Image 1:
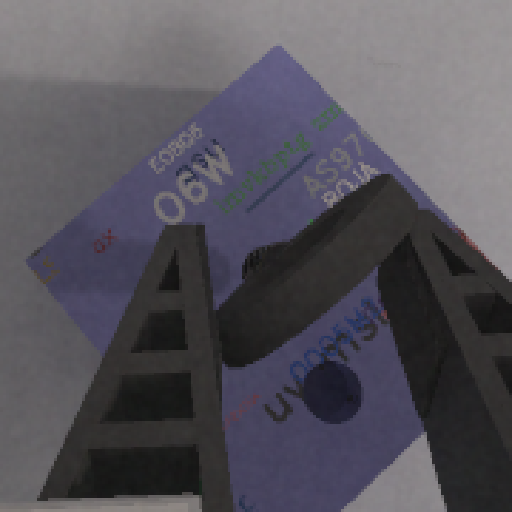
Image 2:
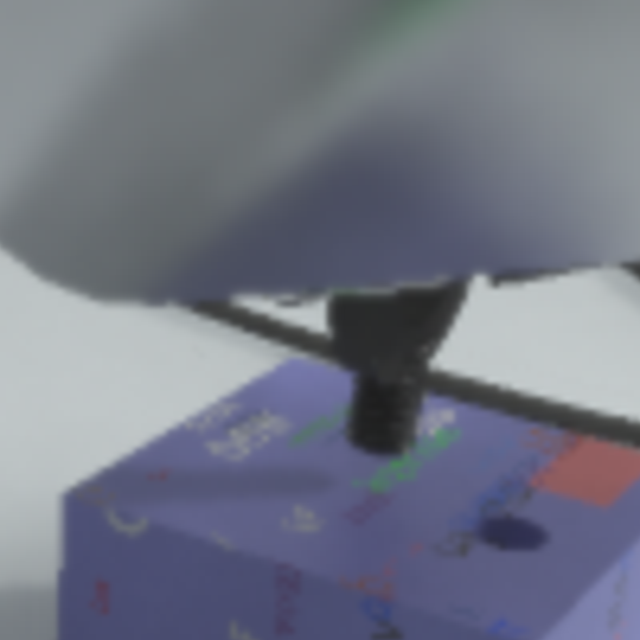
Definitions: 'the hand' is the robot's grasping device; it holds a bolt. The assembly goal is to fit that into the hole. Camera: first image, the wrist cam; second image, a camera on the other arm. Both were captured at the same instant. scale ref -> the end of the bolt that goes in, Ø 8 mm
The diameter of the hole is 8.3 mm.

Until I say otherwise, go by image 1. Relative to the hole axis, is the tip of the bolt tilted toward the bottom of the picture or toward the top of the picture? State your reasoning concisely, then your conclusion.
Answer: Tip at [269, 273]
30 mm back along its center line: [324, 268]
If it were straight, that would be at [310, 257]
The difference has a component of 10.9 px toward the bottom of the picture
At about 9.61 px/mm, that's 10.9 / 9.61 = 1.1 mm
Its back end leans asin(1.1 / 30) = 2° that way, so its tip points toward the top of the picture
Answer: up

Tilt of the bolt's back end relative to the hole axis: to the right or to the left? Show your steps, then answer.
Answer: Tip at [269, 273]
30 mm back along its center line: [324, 268]
If it were straight, that would be at [310, 257]
The difference has a component of 13.4 px to the right
At about 9.57 px/mm, that's 13.4 / 9.57 = 1.4 mm
Its back end leans asin(1.4 / 30) = 3° that way, so its tip points to the left
Answer: right

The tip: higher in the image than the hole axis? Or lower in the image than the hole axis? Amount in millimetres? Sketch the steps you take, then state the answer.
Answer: Tip at [269, 273], hole at [332, 392]
Gap along the axis ≈ 4.0 mm
Pushed straight in, it lands at [265, 275]
Its miss has a component of 116.8 px toward the top of the picture
Scale that way ≈ 7.34 px/mm
Offset = 116.8 / 7.34 = 15.9 mm
Answer: higher, 15.9 mm

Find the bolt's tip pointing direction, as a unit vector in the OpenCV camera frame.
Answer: [0.01, 0.21, 0.98]

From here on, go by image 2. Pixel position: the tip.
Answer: [378, 442]

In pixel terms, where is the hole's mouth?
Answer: [509, 532]

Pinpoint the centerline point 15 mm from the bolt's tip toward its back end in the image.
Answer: [401, 314]

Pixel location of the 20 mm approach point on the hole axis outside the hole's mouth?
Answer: [535, 353]

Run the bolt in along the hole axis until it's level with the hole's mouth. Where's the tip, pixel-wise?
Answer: [375, 475]

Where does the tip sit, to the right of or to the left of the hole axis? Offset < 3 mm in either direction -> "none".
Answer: left
